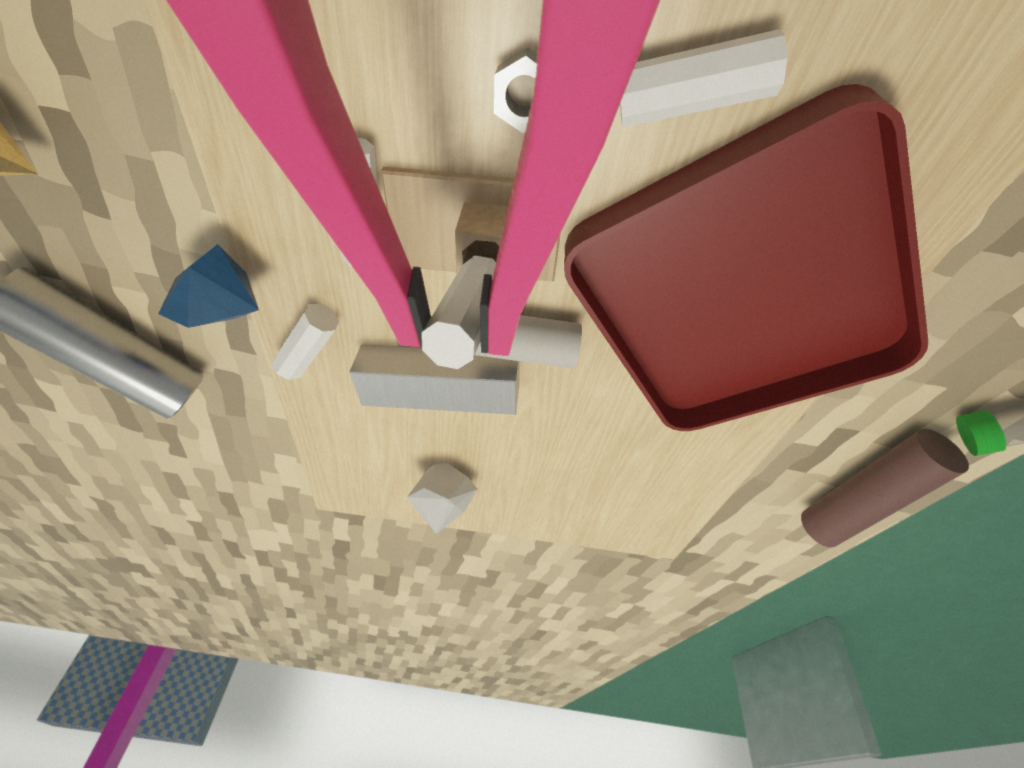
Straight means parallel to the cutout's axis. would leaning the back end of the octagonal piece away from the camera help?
yes

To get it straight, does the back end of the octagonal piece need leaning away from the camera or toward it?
Away from the camera

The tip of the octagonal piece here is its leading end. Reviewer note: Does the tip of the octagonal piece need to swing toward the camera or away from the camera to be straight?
The tip needs to swing 7° toward the camera.

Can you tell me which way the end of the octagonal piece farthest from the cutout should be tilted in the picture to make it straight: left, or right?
Right

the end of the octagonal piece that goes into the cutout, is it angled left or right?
right

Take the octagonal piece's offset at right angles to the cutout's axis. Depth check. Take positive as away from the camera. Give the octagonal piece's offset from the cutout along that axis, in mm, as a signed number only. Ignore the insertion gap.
+3.2

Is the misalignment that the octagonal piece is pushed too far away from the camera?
Yes
